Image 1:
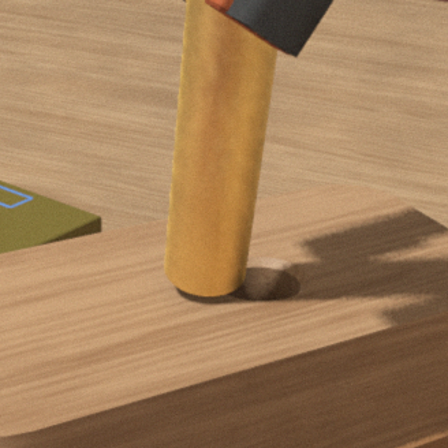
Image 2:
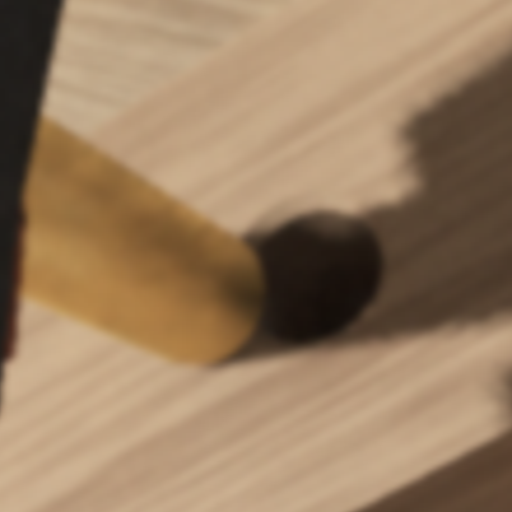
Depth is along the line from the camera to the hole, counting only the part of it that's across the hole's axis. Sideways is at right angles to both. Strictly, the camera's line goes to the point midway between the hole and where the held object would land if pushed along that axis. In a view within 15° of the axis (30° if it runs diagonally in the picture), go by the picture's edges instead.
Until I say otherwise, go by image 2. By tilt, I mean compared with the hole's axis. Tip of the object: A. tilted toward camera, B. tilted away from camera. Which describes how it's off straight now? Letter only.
B

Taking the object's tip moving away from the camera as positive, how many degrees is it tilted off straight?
12°

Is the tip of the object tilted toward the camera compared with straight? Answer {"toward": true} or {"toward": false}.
{"toward": false}

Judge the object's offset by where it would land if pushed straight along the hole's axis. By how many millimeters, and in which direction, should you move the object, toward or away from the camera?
4 mm toward the camera

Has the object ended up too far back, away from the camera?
Yes

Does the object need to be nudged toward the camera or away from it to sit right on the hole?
Toward it

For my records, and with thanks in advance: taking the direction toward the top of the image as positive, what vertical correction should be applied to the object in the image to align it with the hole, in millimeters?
+9 mm

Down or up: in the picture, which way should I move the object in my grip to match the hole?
up

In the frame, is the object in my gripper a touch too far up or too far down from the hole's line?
down

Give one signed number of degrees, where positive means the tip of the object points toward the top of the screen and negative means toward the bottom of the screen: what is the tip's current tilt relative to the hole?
6
